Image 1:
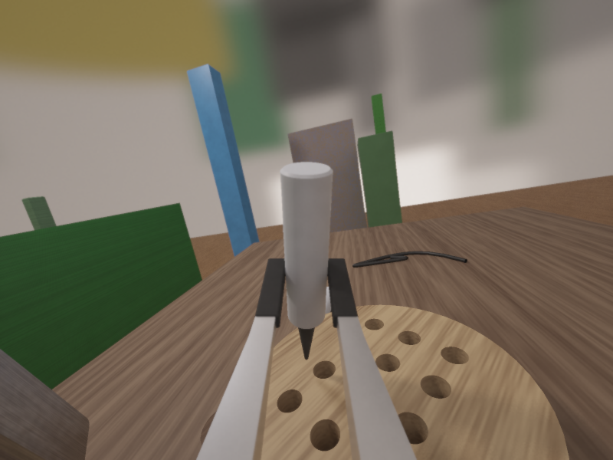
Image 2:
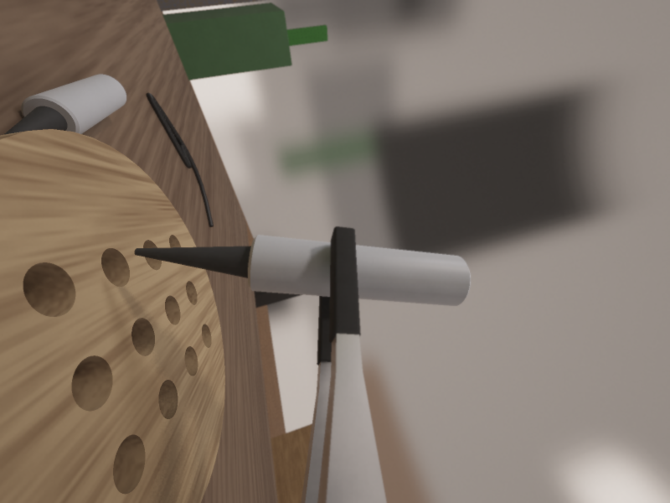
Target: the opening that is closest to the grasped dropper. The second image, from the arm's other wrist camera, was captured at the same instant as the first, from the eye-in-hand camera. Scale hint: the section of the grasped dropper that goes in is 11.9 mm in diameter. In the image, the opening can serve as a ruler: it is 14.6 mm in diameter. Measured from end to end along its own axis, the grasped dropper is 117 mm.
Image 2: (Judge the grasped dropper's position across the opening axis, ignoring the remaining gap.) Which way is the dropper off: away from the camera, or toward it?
toward

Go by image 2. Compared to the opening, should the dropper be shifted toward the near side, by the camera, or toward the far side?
Toward the far side, 8.8 mm.
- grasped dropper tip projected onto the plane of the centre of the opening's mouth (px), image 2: (96, 261)
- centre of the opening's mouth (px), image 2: (116, 267)
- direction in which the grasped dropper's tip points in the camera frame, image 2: [-0.98, -0.10, -0.14]
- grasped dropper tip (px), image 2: (136, 251)
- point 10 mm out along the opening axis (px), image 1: (321, 355)

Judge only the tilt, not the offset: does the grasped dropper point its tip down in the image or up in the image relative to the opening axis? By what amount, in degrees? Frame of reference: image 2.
20° up

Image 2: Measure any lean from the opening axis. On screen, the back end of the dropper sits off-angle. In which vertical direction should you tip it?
Up
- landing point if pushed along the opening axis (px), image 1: (310, 374)
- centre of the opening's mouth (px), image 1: (324, 369)
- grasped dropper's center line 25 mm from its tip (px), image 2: (214, 258)
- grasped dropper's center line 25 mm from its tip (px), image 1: (306, 330)

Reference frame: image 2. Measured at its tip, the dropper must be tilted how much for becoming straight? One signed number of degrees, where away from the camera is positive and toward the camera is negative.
-3°

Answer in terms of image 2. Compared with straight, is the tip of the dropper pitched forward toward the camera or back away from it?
The tip is pitched back away from the camera.
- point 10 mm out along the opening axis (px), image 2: (145, 260)
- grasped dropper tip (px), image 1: (306, 358)

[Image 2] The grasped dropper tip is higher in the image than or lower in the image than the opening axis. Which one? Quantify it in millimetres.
3.7 mm higher

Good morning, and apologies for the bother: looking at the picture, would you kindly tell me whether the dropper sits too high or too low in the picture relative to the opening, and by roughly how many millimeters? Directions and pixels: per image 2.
Too high, by 3.7 mm
